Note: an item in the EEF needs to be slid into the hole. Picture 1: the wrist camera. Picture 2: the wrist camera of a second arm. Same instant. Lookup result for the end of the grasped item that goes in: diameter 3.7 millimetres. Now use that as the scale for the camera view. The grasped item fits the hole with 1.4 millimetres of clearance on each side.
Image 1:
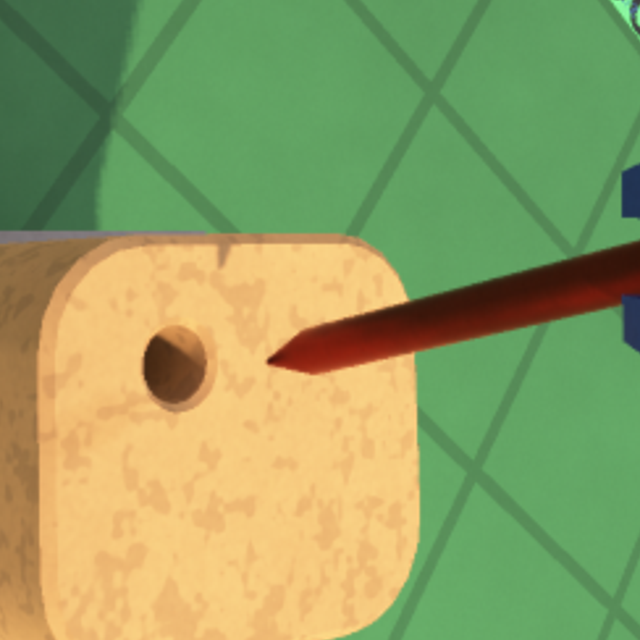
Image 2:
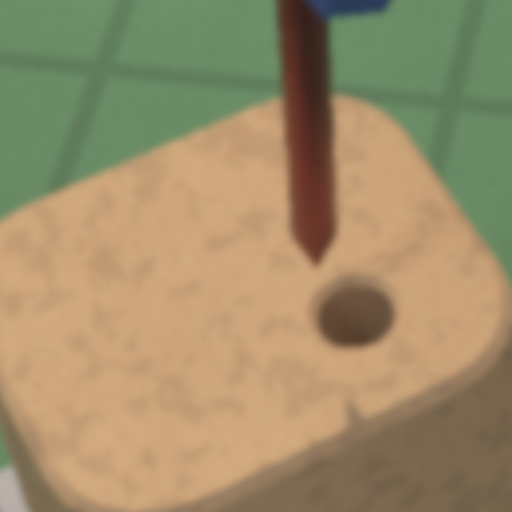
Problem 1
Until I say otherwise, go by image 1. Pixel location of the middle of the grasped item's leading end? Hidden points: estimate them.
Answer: [268, 362]
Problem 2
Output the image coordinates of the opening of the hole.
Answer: [179, 364]
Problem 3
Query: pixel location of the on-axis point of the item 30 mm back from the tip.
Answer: [550, 292]
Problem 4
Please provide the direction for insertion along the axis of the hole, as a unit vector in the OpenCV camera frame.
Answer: [-0.65, 0.08, 0.76]
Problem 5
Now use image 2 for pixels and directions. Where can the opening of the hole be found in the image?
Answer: [355, 311]
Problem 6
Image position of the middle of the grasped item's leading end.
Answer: [316, 264]
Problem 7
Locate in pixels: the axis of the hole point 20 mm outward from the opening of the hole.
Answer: [331, 153]
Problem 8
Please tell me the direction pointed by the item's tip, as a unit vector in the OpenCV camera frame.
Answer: [-0.07, 0.52, 0.85]
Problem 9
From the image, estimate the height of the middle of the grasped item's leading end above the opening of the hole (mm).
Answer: 8.4 mm
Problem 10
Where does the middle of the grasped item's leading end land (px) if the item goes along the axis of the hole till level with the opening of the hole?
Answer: [326, 328]
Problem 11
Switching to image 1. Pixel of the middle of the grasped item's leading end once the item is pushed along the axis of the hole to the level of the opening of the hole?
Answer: [206, 359]
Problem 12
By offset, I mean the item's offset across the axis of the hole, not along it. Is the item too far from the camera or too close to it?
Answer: Too far from the camera, by 2.7 mm.
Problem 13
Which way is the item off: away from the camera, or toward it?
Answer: away
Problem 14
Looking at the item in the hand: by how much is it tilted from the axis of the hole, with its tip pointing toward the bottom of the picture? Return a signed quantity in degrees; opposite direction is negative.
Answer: 10
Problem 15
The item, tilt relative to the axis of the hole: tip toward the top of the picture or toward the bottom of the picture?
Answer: Down
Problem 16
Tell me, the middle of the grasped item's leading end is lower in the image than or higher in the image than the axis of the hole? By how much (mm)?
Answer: Higher, 0.5 mm
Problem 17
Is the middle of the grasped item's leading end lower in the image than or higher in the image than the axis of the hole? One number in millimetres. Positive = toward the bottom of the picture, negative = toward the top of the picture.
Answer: -0.5
